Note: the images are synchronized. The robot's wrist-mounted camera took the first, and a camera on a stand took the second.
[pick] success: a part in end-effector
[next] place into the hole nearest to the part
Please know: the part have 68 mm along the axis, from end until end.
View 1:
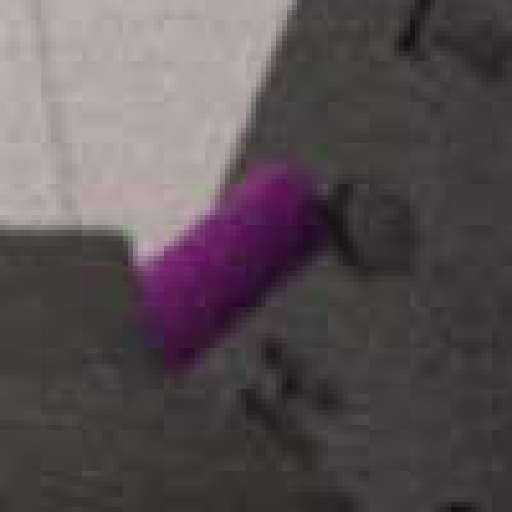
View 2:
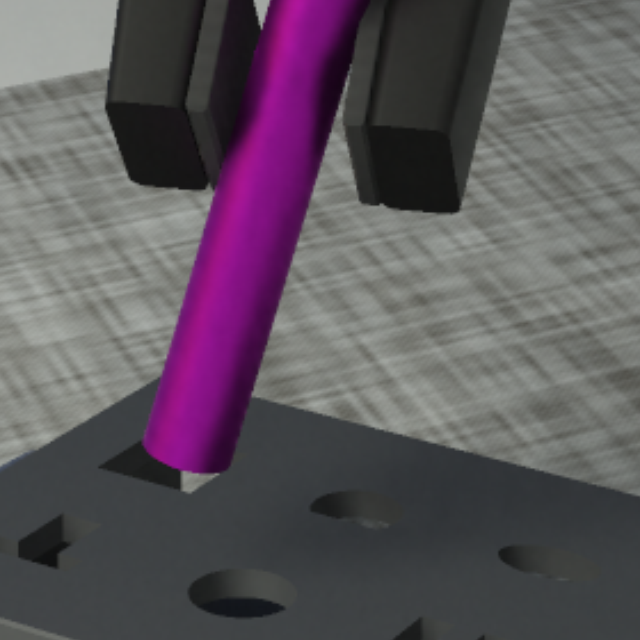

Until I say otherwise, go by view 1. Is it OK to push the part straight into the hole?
Not yet. Swing the part's back end 13° toward the top of the picture and 6° nearer to the camera, pivoting on its leading end. Shift the part 4.7 mm toward the bottom of the picture and 4.2 mm further from the camera. Then push it straight in.
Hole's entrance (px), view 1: (372, 230)
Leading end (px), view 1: (290, 211)
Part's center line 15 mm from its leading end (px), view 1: (191, 294)
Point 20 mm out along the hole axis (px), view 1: (247, 286)
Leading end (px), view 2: (187, 451)
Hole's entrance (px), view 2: (242, 593)
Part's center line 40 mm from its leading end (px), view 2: (292, 96)
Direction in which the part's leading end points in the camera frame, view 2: [-0.29, 0.89, 0.34]
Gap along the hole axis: 15.1 mm
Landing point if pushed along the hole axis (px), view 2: (185, 584)
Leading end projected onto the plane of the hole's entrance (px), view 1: (383, 173)
